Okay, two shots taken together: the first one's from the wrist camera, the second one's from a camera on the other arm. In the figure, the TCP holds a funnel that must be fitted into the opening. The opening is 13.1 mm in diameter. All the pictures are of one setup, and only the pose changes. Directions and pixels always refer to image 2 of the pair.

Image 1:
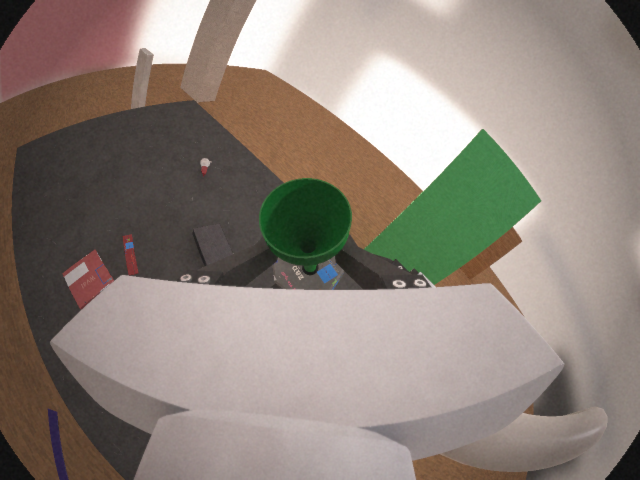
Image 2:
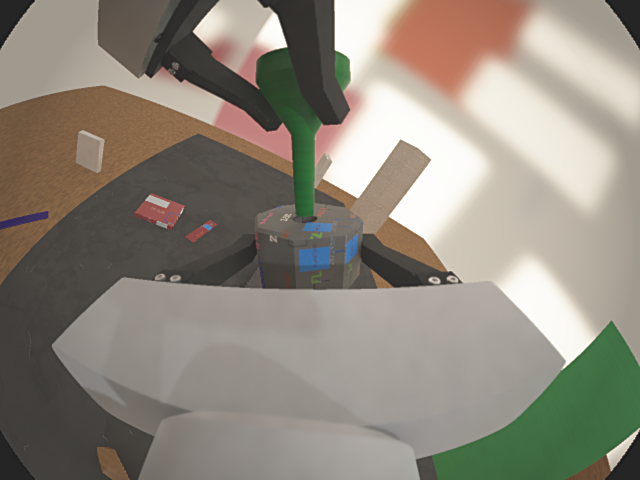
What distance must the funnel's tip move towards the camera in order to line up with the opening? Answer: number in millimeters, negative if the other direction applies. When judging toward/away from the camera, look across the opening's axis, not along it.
0
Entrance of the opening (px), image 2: [304, 218]
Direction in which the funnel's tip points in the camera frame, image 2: [0.00, 0.92, 0.39]
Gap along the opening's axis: 2 mm

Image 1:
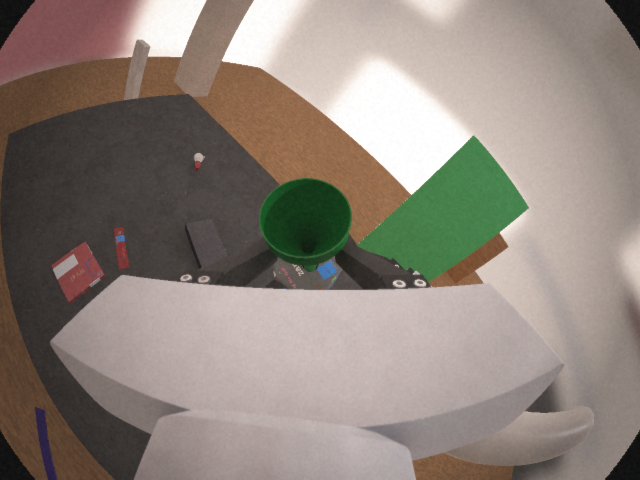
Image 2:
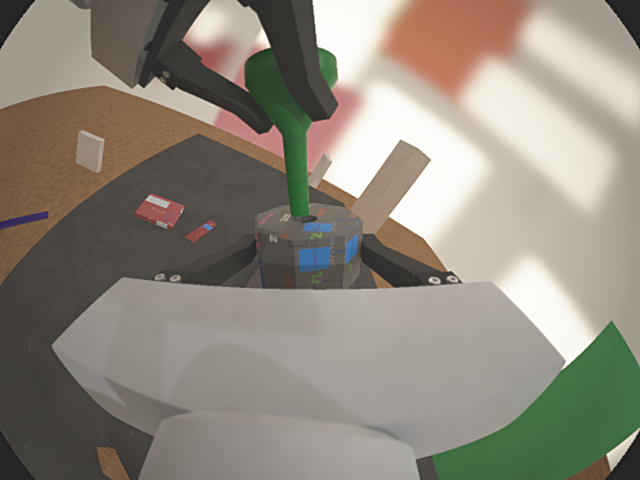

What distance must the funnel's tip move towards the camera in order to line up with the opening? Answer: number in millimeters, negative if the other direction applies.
-2
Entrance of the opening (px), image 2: [304, 218]
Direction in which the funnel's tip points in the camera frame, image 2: [0.05, 0.93, 0.35]
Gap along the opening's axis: 3 mm

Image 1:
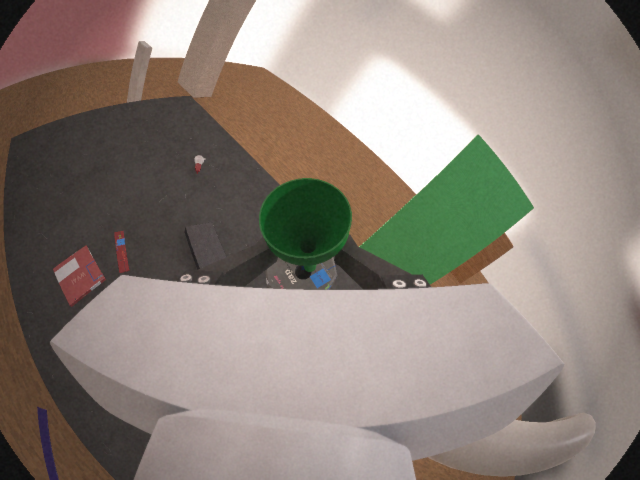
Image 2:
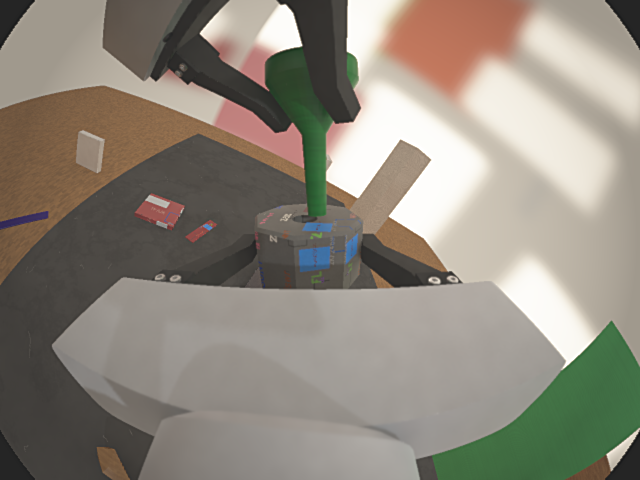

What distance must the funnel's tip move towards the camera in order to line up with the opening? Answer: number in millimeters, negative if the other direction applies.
-1
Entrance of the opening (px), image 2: [304, 218]
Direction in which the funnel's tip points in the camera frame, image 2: [0.04, 0.93, 0.36]
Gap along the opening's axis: 3 mm

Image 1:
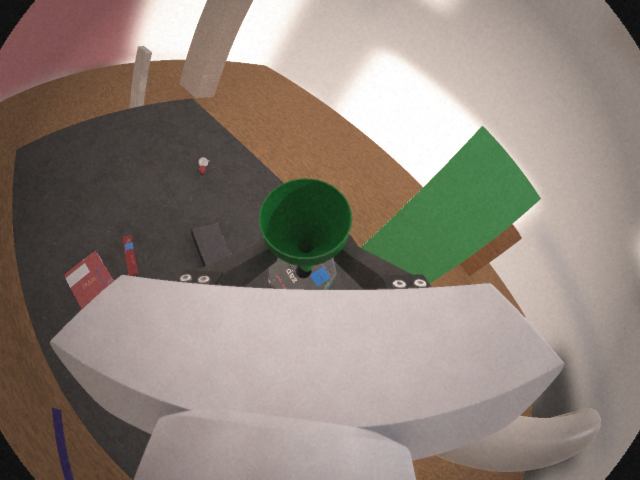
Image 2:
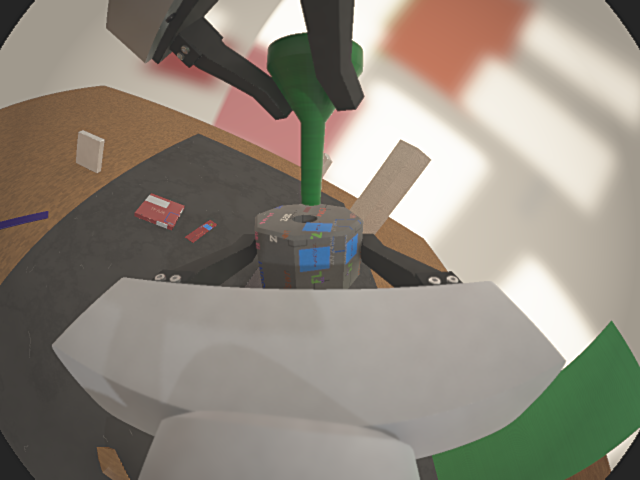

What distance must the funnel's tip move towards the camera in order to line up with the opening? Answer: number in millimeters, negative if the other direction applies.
-1
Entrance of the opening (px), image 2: [304, 218]
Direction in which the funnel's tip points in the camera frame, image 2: [-0.03, 0.91, 0.41]
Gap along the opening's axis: 8 mm

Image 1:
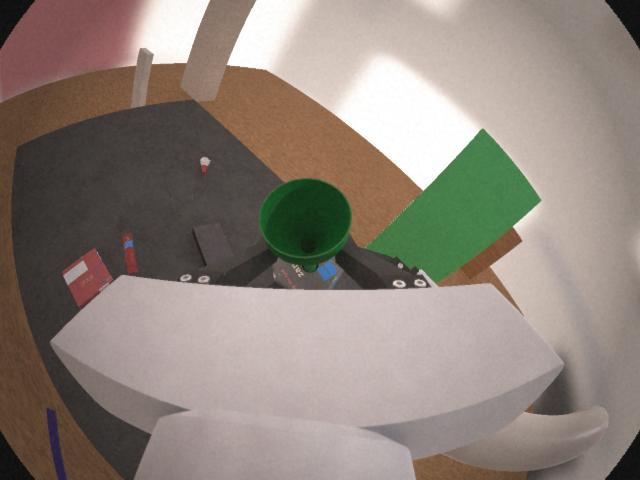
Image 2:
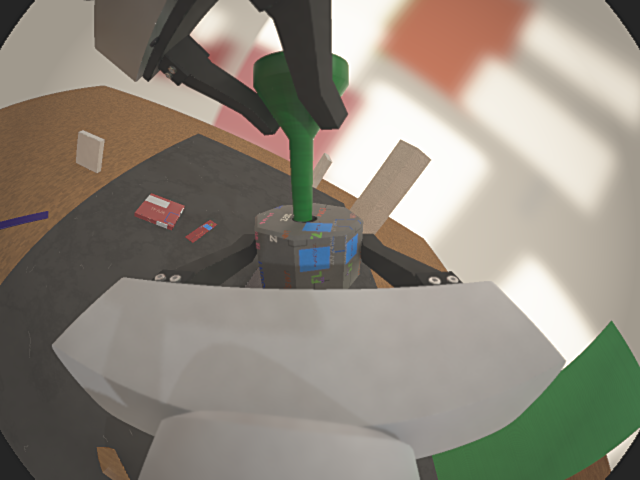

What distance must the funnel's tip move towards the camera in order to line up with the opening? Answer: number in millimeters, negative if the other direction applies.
-1
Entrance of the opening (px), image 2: [304, 218]
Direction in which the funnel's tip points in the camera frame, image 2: [0.00, 0.92, 0.39]
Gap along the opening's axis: 0 mm

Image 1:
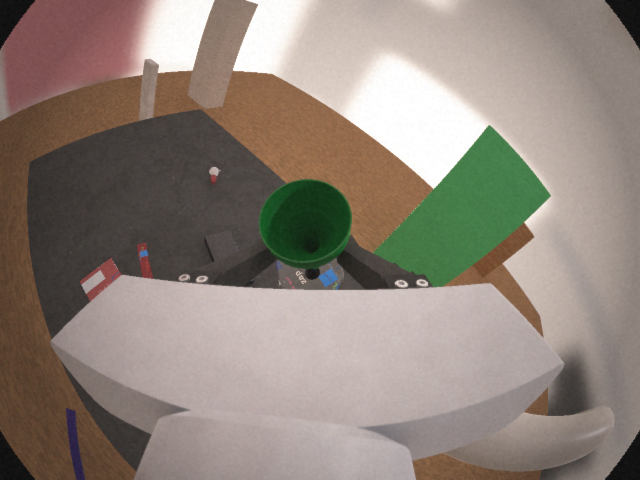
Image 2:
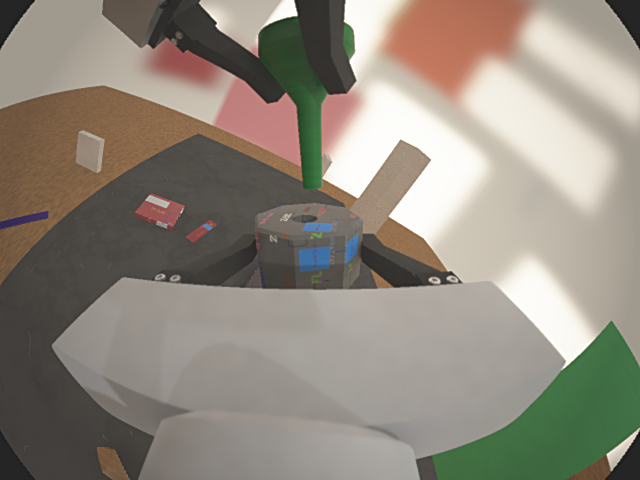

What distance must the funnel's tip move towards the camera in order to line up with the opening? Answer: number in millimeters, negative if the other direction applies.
-1
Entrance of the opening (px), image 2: [304, 218]
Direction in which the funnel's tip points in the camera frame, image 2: [0.04, 0.90, 0.44]
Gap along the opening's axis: 16 mm
